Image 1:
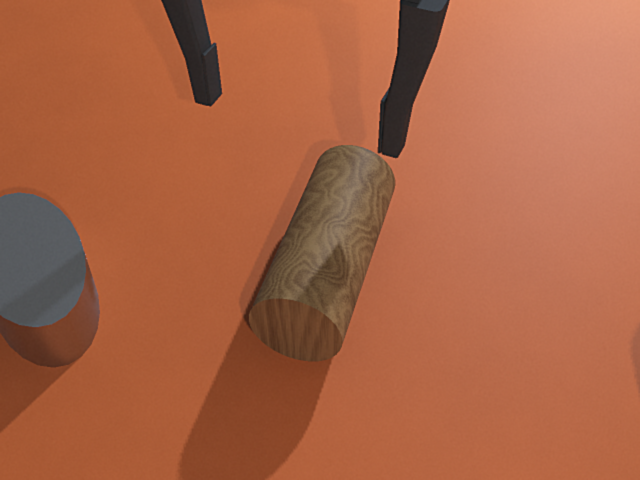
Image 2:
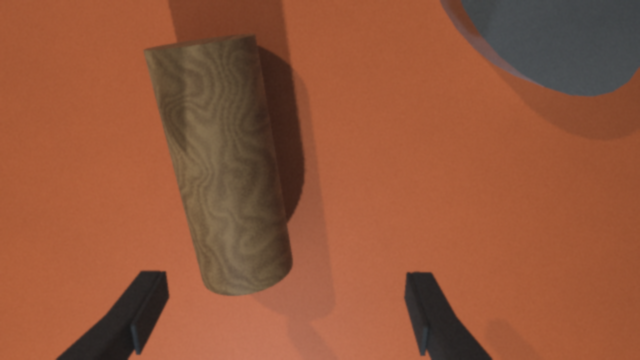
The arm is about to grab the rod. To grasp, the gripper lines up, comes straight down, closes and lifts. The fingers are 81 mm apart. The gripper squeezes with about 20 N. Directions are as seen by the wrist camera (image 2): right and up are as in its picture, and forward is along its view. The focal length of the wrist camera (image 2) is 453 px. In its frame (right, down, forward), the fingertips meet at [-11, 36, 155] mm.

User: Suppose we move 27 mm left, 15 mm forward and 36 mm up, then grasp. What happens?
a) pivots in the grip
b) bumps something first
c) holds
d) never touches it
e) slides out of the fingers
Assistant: e

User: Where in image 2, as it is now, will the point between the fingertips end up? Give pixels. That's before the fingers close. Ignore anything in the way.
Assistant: [216, 180]

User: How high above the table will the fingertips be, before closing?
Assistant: 37 mm

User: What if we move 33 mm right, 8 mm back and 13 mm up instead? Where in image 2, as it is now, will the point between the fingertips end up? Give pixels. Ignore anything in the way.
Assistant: [386, 249]

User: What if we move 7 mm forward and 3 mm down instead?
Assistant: [289, 289]
